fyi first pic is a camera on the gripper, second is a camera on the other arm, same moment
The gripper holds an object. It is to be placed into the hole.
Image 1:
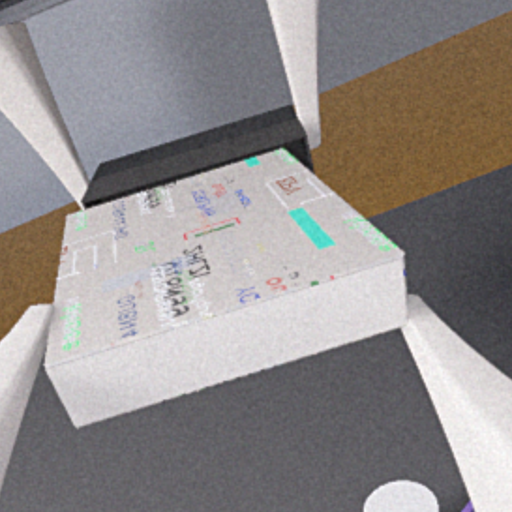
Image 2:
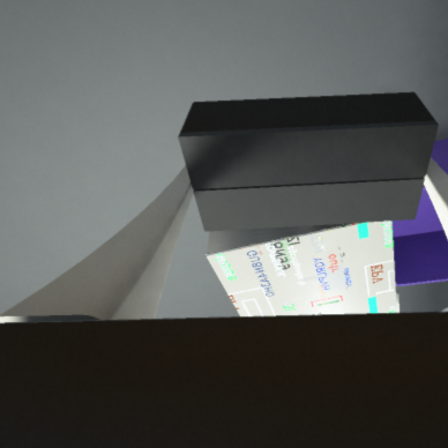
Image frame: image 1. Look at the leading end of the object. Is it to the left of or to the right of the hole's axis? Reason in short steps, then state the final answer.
Leading end at [182, 205], hole at [199, 199]
Gap along the axis ≈ 7.9 mm
Pushed straight in, it lands at [183, 198]
Its miss has a component of 16.8 px left
Scale that way ≈ 2.38 px/mm
Offset = 16.8 / 2.38 = 7.1 mm
=> Left
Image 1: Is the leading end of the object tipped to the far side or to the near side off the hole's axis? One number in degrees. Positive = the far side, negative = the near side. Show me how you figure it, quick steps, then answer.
Leading end at [182, 205]
50 mm back along its center line: [200, 253]
If it were straight, that would be at [176, 262]
The difference has a component of 9.4 px to the near side
At about 2.68 px/mm, that's 9.4 / 2.68 = 3.5 mm
Its tail end leans asin(3.5 / 50) = 4° that way, so its leading end points to the far side
=> 4
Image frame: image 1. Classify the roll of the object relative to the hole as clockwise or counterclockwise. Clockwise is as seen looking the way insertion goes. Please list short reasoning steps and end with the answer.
Across its leading end, its midline runs from [77, 238] to [286, 173]
Matched to the hole, that would run from [79, 242] to [285, 169]
So it's rolled about 2° clockwise
=> Clockwise
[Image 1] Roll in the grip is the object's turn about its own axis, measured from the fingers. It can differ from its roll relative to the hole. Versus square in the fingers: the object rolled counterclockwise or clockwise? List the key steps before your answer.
Across its leading end, its midline runs from [77, 238] to [286, 173]
Square in the fingers, that would run from [71, 215] to [288, 197]
So it's rolled about 13° counterclockwise
=> Counterclockwise
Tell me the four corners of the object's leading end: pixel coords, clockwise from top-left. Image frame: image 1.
[68, 216], [282, 149], [291, 196], [86, 259]
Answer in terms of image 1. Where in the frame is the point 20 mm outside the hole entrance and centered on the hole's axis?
[199, 218]
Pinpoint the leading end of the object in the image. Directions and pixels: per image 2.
[295, 220]
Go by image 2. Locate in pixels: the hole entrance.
[308, 205]
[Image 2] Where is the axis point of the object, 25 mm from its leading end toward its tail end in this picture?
[305, 252]
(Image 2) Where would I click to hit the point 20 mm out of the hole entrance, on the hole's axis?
[309, 233]
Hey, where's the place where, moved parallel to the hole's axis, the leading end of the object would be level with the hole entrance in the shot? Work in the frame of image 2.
[295, 209]
